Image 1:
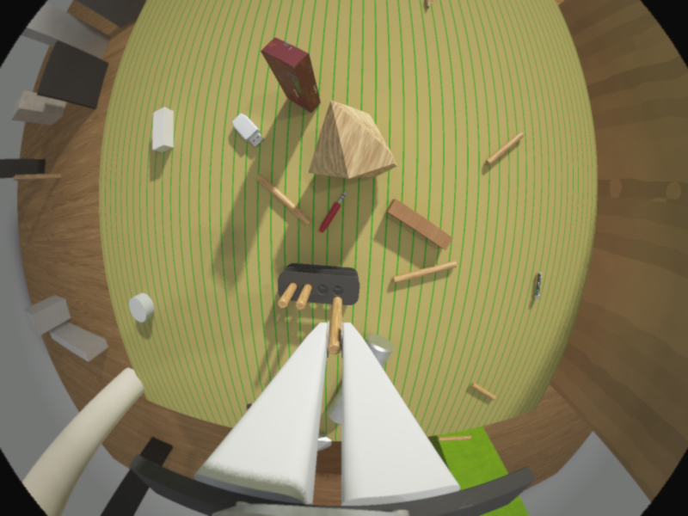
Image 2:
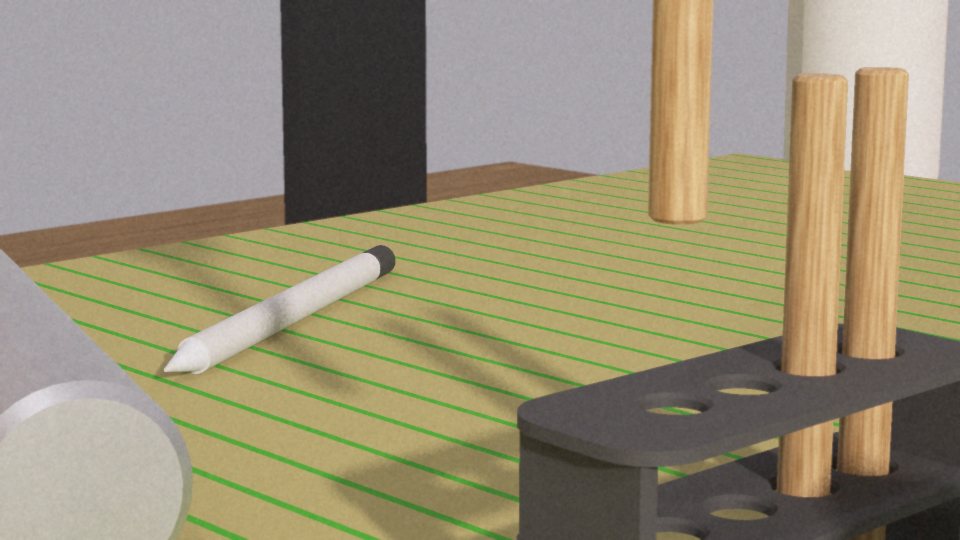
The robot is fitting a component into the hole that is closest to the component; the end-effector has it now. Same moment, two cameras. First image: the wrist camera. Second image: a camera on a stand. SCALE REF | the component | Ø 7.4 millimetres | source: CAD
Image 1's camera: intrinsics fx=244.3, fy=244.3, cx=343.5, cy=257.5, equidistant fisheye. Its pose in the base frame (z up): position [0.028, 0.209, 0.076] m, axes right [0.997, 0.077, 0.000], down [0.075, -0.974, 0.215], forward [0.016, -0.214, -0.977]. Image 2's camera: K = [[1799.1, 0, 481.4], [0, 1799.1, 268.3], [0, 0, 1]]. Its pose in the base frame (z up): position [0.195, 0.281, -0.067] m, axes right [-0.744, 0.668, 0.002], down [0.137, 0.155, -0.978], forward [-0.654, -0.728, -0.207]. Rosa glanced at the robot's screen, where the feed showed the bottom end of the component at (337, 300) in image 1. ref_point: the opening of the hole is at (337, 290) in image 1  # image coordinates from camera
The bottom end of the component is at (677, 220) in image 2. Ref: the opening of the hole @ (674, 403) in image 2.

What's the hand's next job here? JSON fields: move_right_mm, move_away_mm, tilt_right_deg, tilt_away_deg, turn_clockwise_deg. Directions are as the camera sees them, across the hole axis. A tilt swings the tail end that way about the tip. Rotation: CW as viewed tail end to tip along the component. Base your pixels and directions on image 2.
{"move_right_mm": 0.2, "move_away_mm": 0.3, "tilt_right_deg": 0, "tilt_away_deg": 0, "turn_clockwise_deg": 0}
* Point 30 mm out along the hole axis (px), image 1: (336, 303)
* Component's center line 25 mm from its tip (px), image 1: (336, 314)
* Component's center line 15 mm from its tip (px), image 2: (680, 100)
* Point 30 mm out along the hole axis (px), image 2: (679, 171)
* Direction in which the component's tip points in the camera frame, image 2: [0.00, 0.98, 0.21]
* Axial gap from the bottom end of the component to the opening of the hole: 23.9 mm
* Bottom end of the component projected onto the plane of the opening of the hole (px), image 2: (672, 403)
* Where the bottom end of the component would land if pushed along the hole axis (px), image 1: (338, 290)

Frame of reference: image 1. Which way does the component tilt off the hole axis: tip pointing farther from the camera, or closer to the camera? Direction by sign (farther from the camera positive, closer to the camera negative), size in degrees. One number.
0
